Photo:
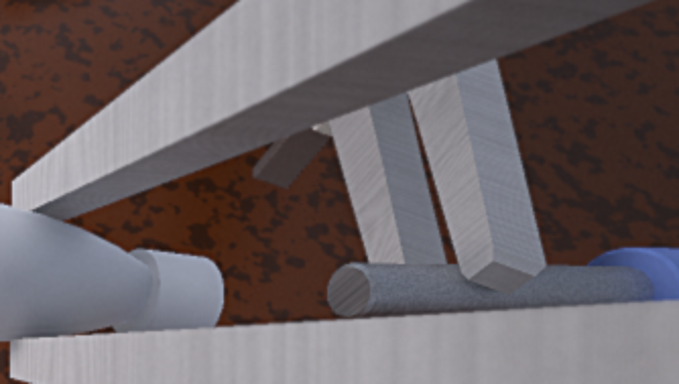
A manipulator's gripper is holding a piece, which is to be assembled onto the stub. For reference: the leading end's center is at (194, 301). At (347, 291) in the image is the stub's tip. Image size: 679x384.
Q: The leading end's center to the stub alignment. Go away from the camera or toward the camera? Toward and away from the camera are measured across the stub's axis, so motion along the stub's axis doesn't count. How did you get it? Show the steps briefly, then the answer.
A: Leading end at (194, 301), stub at (347, 291)
Gap along the axis ≈ 28.6 mm
Pushed straight on, it lands at (333, 301)
Its miss has a component of 13.6 px away from the camera
Scale that way ≈ 4.74 px/mm
Offset = 13.6 / 4.74 = 2.9 mm
Answer: toward
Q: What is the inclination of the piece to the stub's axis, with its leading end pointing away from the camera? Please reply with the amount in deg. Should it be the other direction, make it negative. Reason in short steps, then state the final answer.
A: If it were straight, the piece would be seen about 54° from end-on
It's seen about 54° from end-on
Its rear end leans 54 - 54 = 0°
Answer: 0
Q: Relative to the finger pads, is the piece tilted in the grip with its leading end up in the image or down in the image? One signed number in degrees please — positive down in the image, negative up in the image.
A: +5
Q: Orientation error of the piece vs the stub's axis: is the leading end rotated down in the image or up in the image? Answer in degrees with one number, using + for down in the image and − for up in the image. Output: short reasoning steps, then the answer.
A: Leading end at (194, 301)
30 mm back along its center line: (36, 281)
If it were straight, that would be at (35, 301)
The difference has a component of 19.4 px up in the image
At about 5.9 px/mm, that's 19.4 / 5.9 = 3.3 mm
Its rear end leans asin(3.3 / 30) = 6° that way, so its leading end points down in the image
Answer: +6
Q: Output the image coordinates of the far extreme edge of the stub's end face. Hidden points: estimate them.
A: (327, 291)
